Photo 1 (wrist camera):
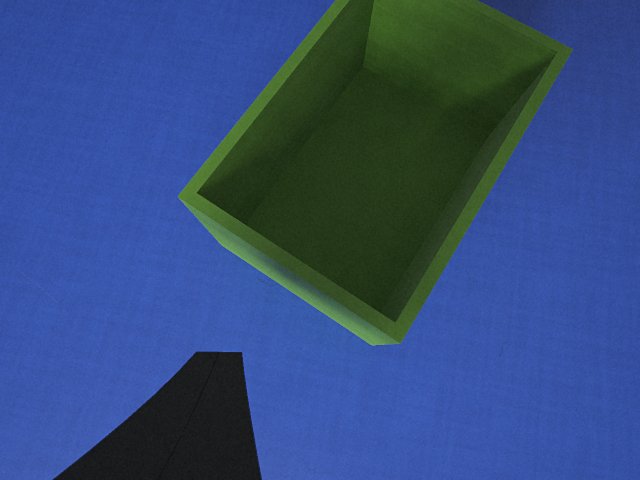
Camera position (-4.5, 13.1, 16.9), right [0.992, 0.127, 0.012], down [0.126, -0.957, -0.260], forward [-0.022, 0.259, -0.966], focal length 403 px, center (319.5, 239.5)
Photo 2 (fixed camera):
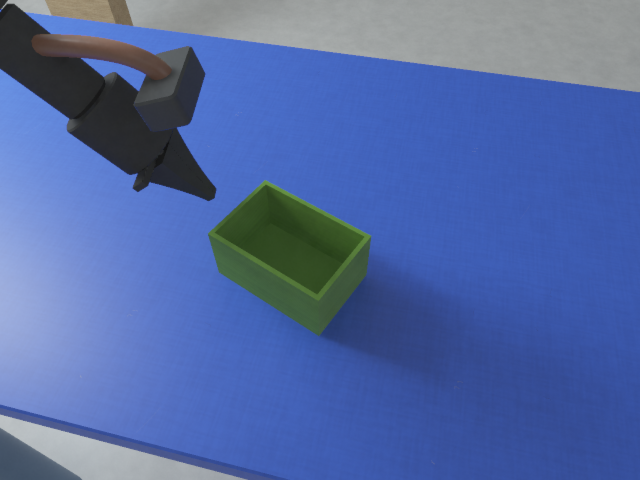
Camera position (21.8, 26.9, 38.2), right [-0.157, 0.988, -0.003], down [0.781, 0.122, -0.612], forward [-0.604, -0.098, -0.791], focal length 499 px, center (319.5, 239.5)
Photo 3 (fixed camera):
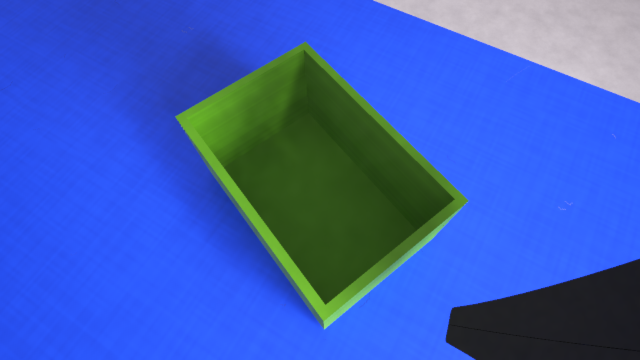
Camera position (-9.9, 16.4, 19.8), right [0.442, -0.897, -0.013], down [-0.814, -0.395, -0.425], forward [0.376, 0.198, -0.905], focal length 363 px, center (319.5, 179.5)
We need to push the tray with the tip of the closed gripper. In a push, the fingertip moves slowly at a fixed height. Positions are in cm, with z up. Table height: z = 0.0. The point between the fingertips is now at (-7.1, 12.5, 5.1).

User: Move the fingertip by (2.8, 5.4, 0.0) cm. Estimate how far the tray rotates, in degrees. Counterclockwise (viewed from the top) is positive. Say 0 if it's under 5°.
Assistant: 0

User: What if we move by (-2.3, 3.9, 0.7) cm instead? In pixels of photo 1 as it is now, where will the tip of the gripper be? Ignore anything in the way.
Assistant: (161, 210)

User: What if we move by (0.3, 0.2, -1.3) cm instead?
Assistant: (240, 353)

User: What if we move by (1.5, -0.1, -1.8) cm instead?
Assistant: (278, 368)

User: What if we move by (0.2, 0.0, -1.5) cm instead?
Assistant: (238, 359)

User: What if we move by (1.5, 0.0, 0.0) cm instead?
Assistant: (275, 367)

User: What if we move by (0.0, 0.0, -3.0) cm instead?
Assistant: (239, 357)
